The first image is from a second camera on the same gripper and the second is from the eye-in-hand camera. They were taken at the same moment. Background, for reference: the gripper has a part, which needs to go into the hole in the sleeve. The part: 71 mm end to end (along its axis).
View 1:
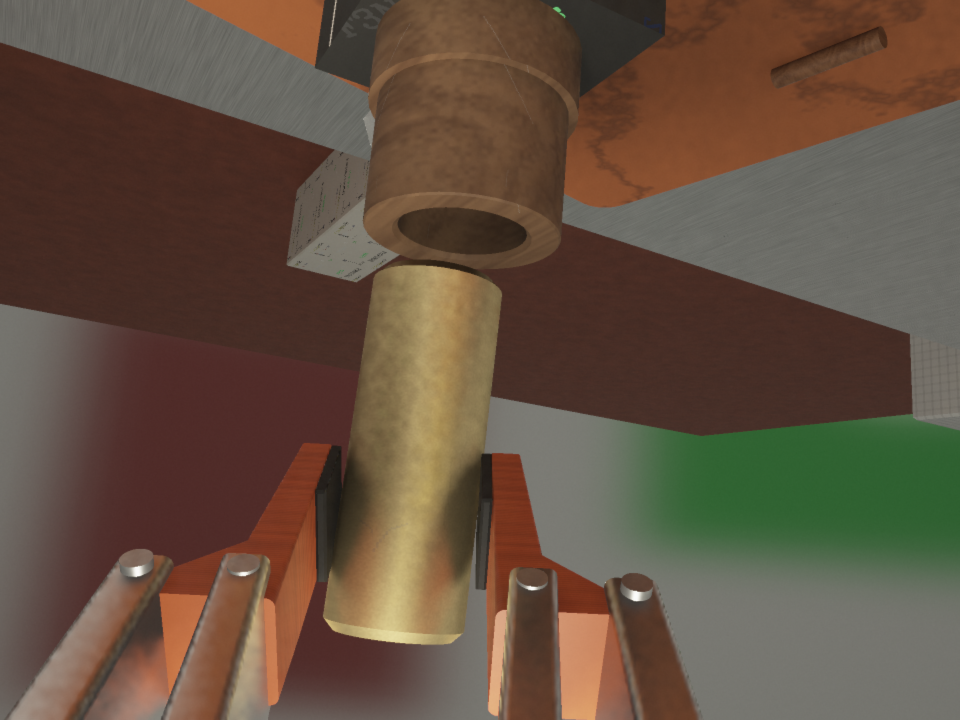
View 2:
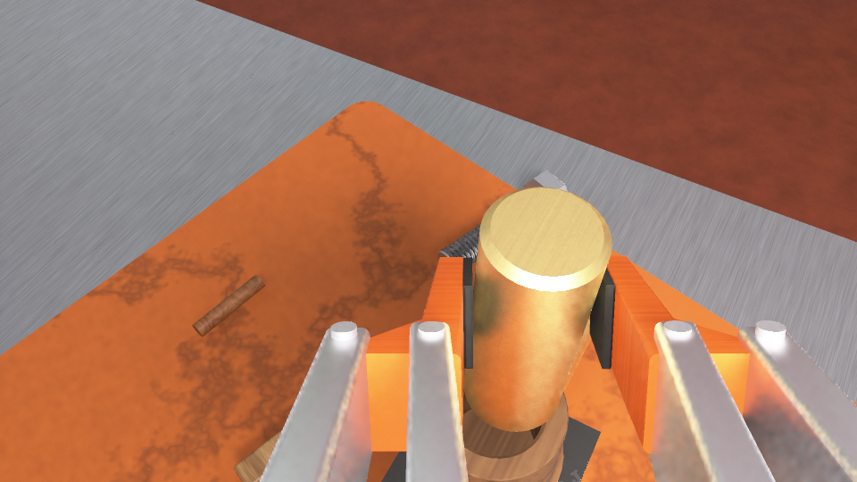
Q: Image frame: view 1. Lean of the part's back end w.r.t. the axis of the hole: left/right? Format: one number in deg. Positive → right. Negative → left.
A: -2
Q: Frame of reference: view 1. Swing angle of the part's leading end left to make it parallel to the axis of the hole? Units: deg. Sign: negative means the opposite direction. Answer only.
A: 2
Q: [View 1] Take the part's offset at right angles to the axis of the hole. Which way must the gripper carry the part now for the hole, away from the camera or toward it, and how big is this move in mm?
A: Toward the camera, 1.9 mm.
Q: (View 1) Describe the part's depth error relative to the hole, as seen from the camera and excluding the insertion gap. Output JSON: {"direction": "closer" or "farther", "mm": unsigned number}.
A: {"direction": "farther", "mm": 1.9}
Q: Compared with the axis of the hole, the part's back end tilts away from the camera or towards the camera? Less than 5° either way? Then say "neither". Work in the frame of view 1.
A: neither
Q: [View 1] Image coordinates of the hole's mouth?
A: [461, 236]
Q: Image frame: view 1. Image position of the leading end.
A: [439, 279]
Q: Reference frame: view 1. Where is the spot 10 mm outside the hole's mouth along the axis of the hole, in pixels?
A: [457, 281]
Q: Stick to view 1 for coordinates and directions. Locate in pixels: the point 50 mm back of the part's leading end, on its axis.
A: [407, 523]
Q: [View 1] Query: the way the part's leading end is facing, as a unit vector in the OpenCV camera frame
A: [0.11, -0.97, 0.23]
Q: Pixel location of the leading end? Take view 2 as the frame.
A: [511, 388]
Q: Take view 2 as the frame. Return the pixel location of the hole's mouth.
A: [495, 408]
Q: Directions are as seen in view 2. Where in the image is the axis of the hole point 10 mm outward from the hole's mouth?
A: [497, 393]
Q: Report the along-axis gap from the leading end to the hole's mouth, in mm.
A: 9.1 mm
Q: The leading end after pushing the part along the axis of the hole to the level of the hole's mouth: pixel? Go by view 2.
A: [509, 403]
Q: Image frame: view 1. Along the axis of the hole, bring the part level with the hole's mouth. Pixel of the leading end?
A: [443, 237]
